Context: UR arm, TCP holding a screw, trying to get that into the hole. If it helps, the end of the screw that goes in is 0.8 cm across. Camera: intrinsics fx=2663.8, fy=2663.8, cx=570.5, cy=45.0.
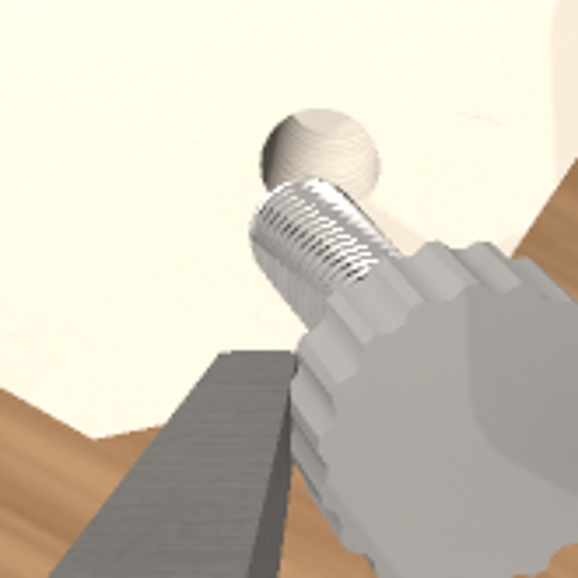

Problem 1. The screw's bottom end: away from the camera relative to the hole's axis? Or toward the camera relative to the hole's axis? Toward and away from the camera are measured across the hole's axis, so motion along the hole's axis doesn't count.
Away
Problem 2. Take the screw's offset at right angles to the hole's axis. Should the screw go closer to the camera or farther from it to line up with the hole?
Closer
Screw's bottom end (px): (302, 229)
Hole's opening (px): (320, 165)
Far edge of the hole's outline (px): (309, 221)
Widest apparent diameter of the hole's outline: 120 px
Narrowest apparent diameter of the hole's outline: 113 px
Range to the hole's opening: 18.8 cm
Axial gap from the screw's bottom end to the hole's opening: 4 mm
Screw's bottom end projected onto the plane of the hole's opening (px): (305, 212)
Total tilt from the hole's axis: 19°
